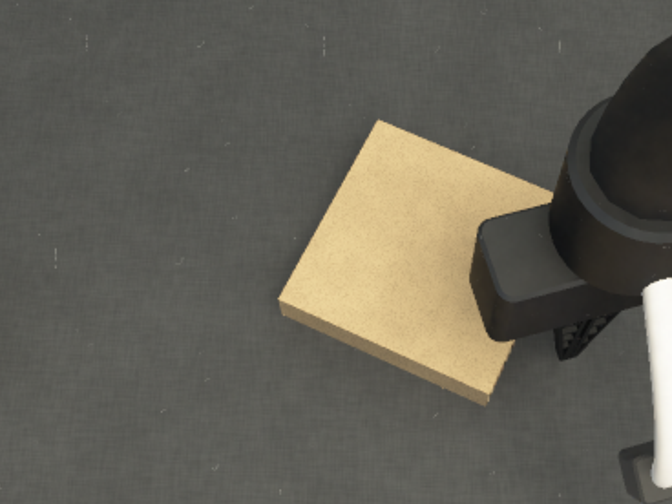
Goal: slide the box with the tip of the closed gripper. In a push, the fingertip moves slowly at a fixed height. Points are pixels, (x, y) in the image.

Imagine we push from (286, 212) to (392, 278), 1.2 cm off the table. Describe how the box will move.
It slides, and turns counterclockwise by about 15° (seen from above).
